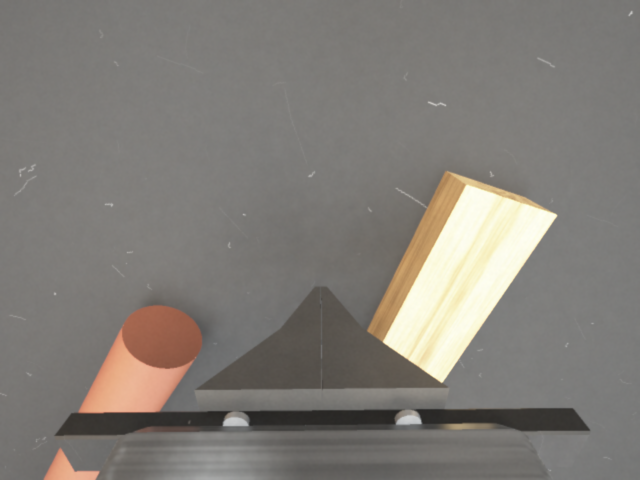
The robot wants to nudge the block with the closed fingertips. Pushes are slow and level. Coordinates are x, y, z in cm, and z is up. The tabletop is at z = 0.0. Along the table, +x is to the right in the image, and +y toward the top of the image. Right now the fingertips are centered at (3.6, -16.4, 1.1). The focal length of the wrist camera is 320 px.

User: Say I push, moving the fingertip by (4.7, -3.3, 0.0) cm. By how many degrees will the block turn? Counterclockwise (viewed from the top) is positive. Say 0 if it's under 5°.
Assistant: 35

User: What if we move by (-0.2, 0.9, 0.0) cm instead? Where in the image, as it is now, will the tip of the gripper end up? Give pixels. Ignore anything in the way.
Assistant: (315, 271)

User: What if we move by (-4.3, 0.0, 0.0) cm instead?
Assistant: (204, 293)
